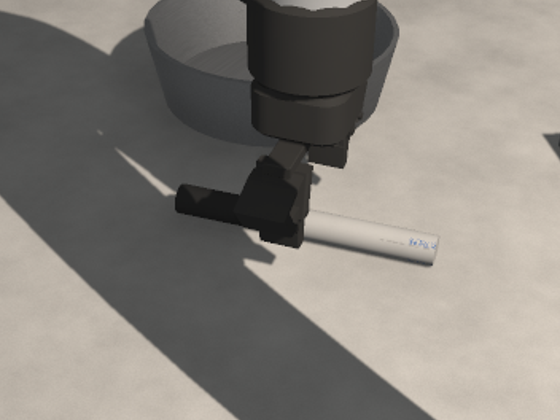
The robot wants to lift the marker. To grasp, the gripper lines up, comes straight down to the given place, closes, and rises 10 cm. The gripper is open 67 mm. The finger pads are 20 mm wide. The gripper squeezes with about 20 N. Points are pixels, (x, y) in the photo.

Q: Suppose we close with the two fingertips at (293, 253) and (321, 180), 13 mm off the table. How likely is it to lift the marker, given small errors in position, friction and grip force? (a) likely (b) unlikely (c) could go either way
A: c
